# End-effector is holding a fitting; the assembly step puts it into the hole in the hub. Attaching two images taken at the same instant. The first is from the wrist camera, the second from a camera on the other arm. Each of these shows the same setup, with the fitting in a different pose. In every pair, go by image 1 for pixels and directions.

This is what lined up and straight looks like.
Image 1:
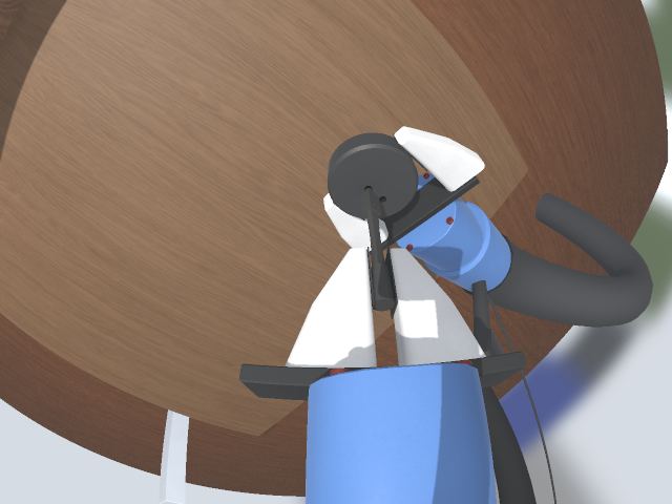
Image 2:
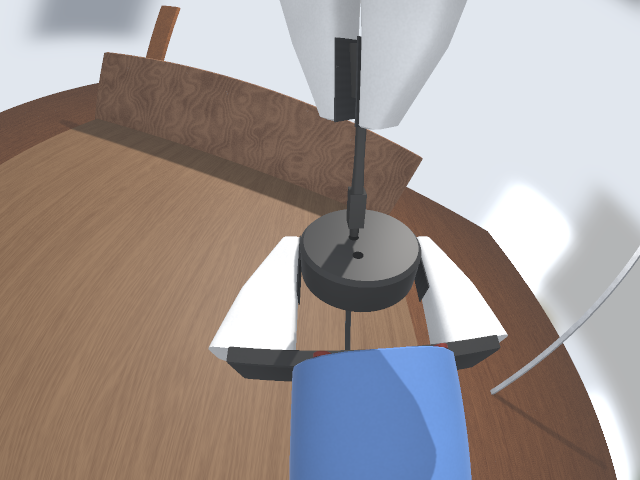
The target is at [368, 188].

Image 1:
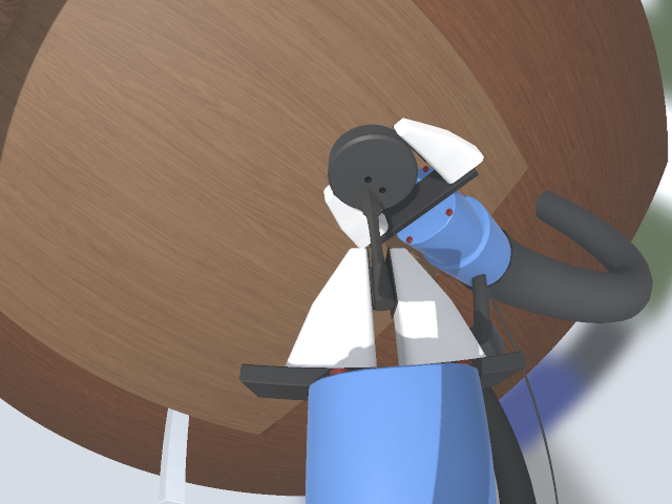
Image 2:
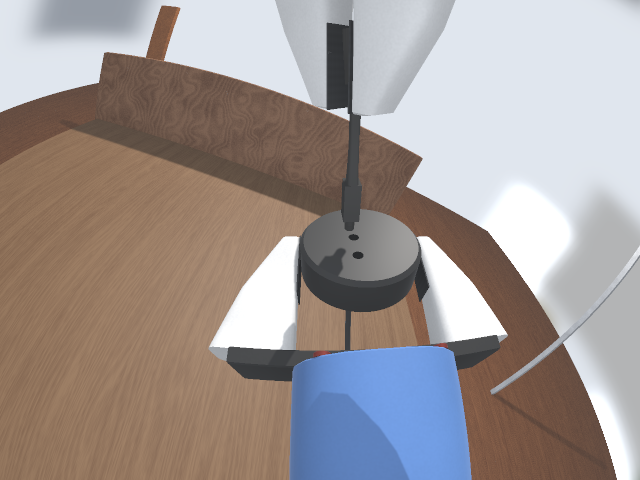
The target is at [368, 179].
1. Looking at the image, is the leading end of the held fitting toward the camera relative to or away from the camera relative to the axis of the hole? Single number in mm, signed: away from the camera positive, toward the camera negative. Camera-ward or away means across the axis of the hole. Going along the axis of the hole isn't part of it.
+3.1
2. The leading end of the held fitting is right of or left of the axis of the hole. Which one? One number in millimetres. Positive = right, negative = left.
-0.7

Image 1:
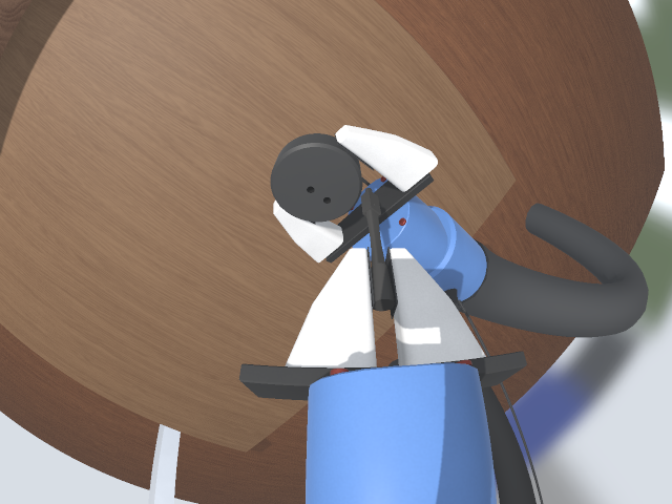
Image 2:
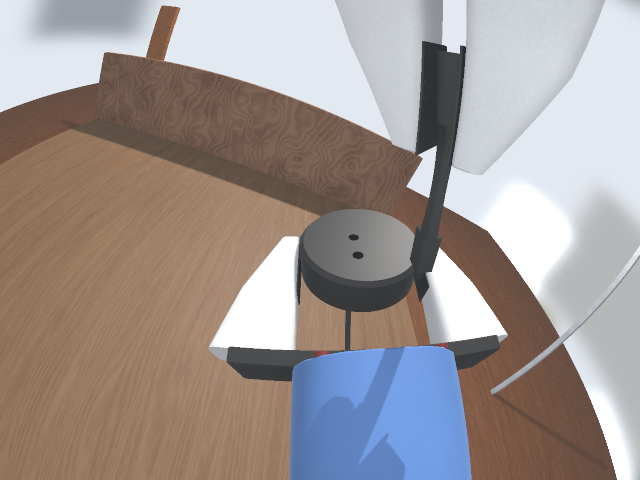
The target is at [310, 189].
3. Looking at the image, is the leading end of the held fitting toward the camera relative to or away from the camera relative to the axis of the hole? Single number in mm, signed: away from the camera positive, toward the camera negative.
+0.8
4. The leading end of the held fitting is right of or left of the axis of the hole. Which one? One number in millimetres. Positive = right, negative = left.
+32.4
